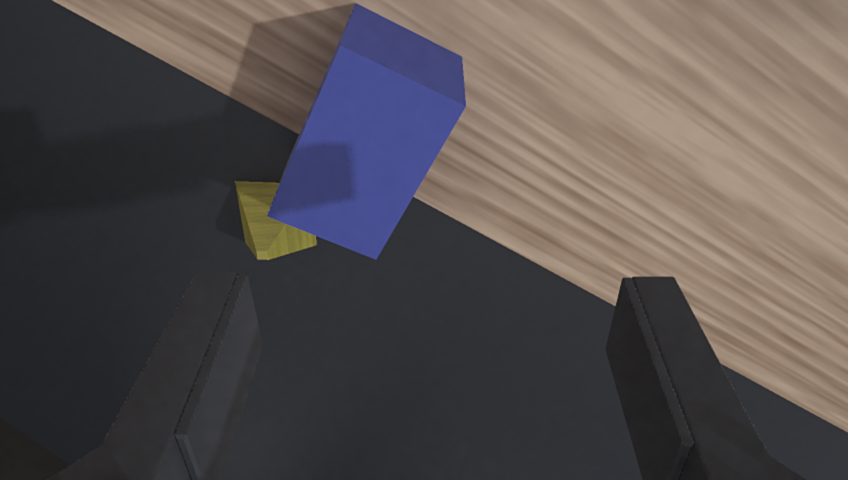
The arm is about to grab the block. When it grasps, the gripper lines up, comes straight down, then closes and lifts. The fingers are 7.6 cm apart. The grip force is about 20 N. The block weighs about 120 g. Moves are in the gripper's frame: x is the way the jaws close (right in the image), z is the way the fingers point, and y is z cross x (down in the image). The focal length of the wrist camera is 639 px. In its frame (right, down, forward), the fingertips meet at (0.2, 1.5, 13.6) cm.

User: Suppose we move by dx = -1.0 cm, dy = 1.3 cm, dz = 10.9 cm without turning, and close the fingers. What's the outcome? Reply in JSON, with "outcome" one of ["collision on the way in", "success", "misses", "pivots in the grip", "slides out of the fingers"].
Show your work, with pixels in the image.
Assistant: Open fingertips: (303, 131) and (512, 132)
Their height above the table: 2.2 cm
Way in: a finger hits the block at (291, 185).
Answer: {"outcome": "collision on the way in"}
